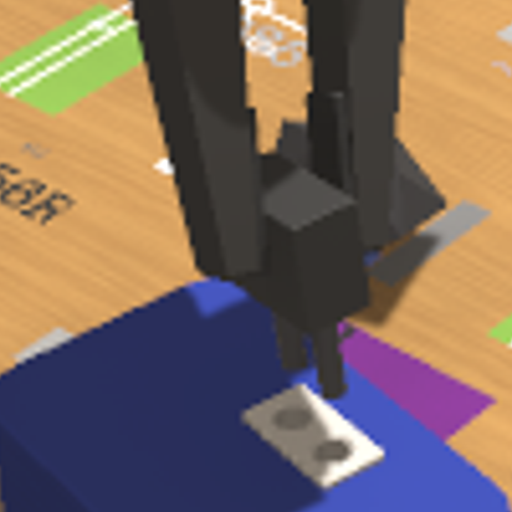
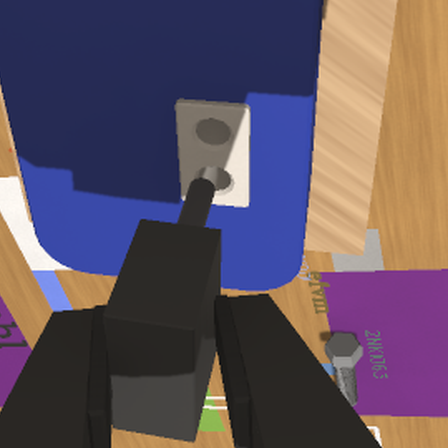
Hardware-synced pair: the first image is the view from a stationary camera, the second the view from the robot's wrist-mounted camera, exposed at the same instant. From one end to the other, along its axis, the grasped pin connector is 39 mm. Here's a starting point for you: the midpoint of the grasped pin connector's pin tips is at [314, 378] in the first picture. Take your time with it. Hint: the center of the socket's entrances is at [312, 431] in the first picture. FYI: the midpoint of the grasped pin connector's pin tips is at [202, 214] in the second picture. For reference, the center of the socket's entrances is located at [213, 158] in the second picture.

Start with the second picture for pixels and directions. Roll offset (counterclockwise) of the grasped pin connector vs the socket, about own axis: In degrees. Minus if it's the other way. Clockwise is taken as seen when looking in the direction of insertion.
-1
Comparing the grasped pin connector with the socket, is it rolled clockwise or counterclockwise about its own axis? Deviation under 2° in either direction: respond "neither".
neither
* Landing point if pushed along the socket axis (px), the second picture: [213, 164]
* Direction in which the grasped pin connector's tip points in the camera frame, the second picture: [0.21, -0.57, 0.80]
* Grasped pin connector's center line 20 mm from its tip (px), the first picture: [297, 282]
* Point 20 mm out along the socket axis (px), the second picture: [195, 236]
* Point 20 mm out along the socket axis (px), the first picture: [307, 343]
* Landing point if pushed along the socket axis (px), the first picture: [317, 436]
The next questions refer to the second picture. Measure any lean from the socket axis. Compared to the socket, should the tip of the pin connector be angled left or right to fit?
Left.
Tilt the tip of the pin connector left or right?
Left
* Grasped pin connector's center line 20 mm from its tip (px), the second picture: [178, 291]
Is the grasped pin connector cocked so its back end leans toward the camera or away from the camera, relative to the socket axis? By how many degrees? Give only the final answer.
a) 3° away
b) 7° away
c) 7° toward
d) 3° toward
c
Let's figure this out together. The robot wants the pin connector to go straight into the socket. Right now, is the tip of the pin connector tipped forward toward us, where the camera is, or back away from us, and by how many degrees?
Back away from us, 7 degrees.
